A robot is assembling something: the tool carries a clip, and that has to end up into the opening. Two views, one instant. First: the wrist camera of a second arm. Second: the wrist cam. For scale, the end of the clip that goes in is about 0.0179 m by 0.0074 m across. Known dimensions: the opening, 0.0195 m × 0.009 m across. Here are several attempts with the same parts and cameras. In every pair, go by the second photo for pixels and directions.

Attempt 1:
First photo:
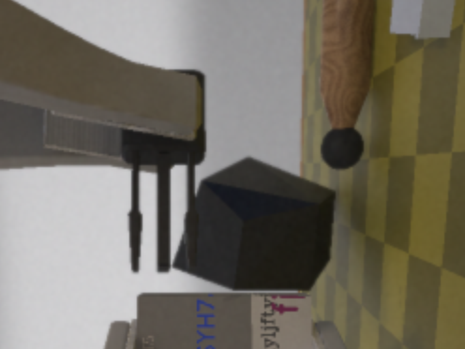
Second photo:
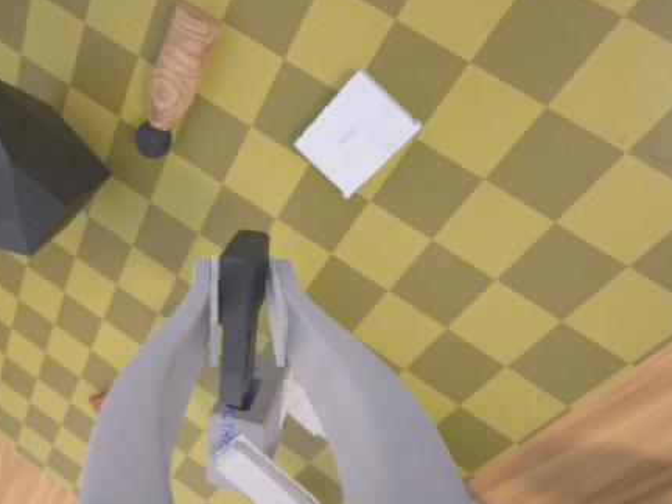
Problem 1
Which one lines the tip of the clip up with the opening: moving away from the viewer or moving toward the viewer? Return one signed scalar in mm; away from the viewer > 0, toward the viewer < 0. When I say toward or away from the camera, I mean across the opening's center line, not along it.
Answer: 9.0
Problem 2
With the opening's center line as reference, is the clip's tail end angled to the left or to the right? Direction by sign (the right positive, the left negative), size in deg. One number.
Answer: 0.7
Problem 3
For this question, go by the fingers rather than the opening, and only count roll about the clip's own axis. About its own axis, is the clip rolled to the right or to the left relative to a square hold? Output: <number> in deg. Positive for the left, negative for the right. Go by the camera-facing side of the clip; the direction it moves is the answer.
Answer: 17.3
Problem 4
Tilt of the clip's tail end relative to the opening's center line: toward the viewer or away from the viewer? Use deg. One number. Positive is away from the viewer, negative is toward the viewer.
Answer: -0.5
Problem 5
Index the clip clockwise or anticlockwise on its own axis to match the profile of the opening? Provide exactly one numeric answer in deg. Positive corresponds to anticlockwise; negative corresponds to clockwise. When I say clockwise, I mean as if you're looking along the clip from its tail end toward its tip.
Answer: -3.0
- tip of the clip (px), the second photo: x=236, y=388

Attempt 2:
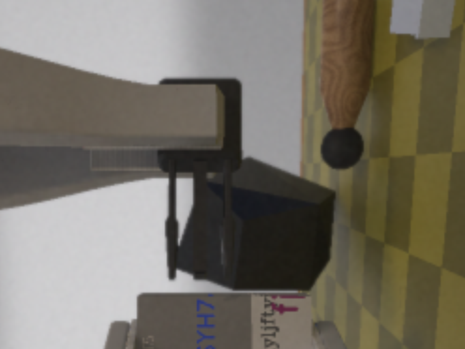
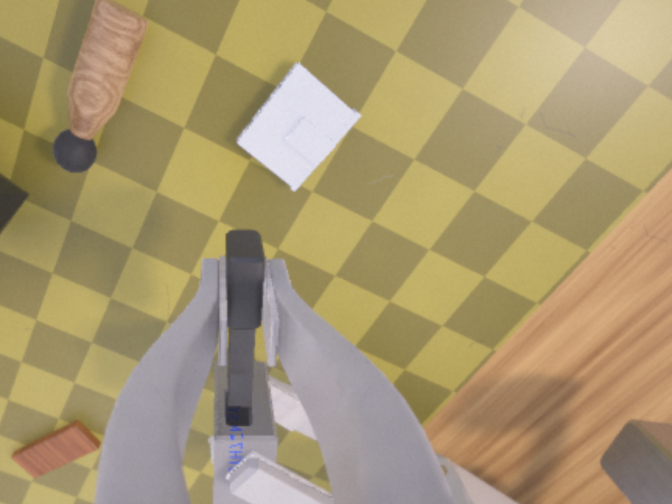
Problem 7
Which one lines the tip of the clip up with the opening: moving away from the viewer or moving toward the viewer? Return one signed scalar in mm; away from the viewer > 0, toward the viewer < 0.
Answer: 0.0
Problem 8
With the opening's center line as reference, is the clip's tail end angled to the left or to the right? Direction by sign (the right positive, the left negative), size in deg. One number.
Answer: 0.0
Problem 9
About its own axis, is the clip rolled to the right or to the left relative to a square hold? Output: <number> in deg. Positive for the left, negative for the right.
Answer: 0.0
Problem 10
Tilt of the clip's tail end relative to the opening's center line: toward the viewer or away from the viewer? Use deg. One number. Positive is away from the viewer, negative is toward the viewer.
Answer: 0.0
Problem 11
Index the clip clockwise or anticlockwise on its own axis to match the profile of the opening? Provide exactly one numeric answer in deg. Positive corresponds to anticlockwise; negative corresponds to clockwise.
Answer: 0.0
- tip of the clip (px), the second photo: x=238, y=389

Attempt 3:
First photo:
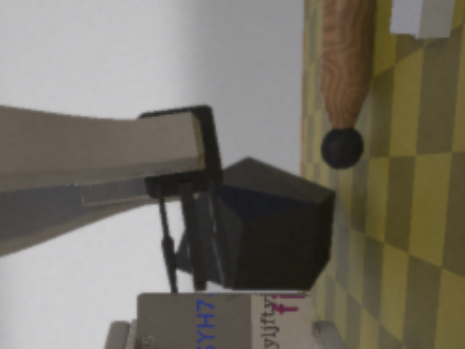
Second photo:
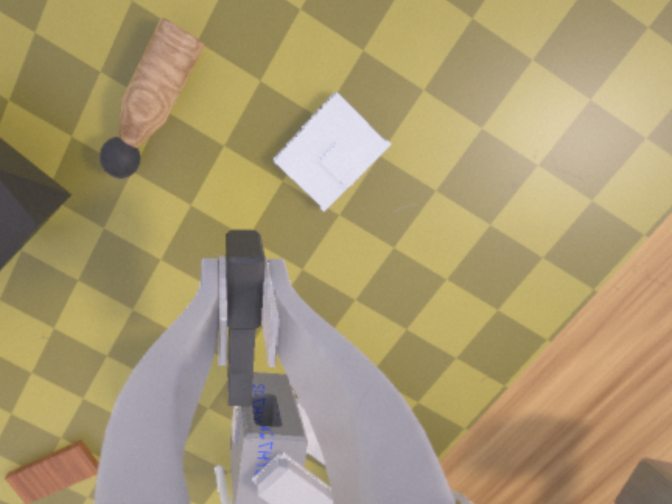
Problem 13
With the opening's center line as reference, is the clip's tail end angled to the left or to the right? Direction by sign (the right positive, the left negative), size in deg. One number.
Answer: -3.1
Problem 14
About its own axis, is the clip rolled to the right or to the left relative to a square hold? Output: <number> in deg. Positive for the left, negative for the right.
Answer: 0.0
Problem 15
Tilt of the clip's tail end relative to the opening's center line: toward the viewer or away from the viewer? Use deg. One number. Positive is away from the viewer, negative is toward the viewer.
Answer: -8.9
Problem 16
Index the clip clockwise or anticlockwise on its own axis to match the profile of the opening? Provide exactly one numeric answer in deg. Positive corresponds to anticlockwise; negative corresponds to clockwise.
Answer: 0.0
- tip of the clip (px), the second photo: x=238, y=389
